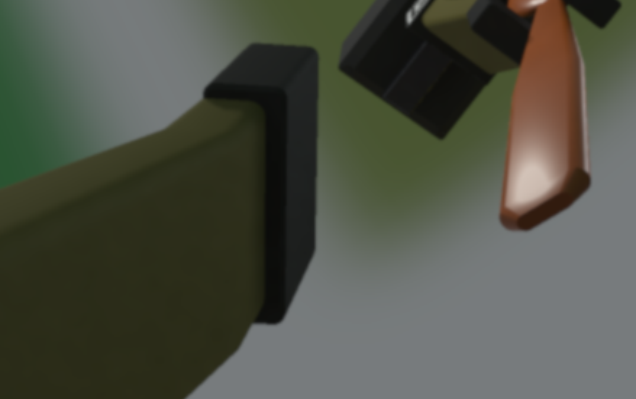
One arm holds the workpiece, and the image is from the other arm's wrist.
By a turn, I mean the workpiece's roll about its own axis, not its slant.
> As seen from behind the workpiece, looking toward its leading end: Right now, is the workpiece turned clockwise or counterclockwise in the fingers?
counterclockwise

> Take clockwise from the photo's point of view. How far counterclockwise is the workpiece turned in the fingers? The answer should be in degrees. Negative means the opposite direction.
-18.3

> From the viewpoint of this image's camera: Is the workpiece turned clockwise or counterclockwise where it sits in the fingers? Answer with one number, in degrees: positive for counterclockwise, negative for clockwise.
-18.3

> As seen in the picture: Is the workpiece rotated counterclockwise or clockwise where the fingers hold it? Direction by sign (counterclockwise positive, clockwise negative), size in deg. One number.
-18.3
